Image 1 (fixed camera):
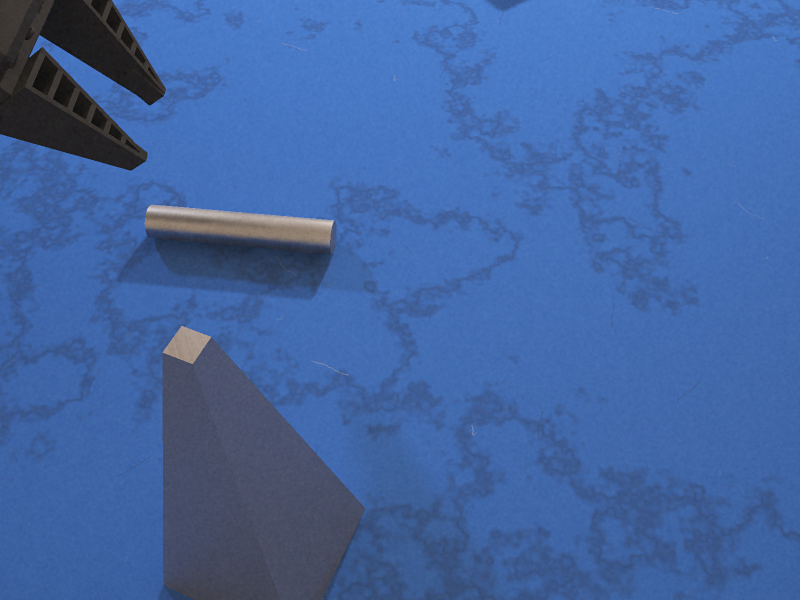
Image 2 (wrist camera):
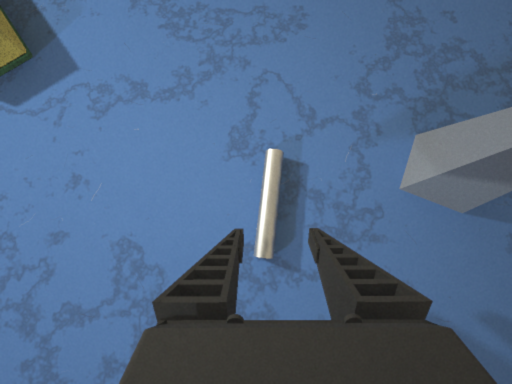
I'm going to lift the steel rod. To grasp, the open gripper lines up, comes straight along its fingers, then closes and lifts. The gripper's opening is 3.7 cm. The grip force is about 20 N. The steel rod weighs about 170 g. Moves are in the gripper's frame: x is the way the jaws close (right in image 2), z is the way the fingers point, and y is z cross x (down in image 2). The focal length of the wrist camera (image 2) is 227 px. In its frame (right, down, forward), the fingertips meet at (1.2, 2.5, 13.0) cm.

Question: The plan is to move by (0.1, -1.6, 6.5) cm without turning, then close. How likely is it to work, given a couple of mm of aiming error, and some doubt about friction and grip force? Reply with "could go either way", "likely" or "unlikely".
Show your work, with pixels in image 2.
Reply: Open fingertips: (248, 172) and (294, 172)
Their height above the table: 3.0 cm
Way in: clear.
Between the pads: nothing. They close 1.3 cm short of it.
Answer: unlikely
